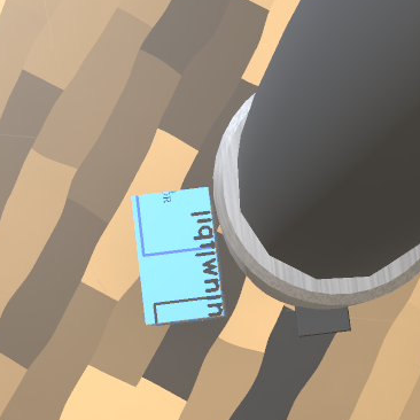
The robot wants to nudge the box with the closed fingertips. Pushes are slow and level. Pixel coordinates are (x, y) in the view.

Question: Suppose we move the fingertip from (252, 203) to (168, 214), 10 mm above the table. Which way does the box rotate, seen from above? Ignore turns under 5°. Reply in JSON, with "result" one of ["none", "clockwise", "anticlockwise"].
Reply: {"result": "anticlockwise"}
